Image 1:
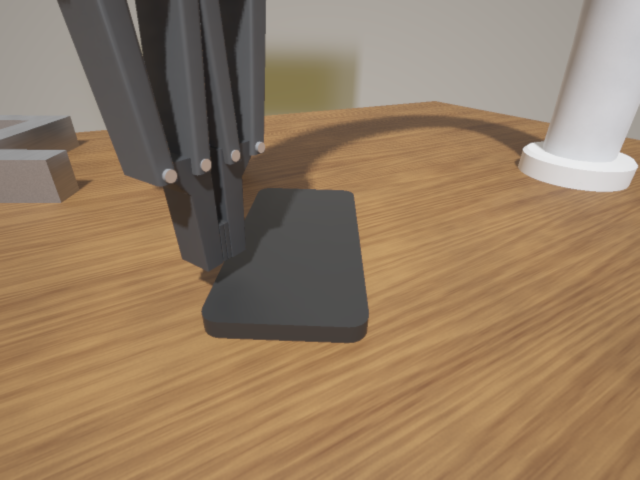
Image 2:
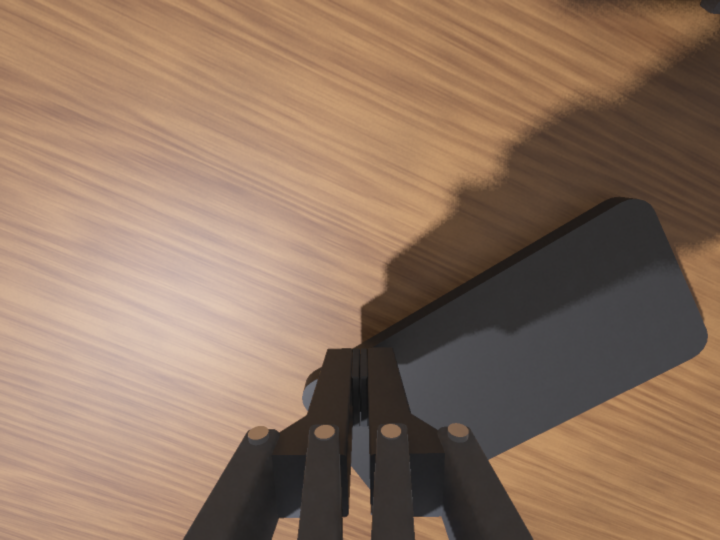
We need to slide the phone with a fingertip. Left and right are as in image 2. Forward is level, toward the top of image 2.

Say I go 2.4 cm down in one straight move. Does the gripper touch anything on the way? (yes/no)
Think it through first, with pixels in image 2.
Path of the gripper's tip: (360, 370) to (361, 340)
Height above the table: 2.1 cm to -0.3 cm
After 1.3 cm, a finger hits the phone at (356, 372).
Answer: yes
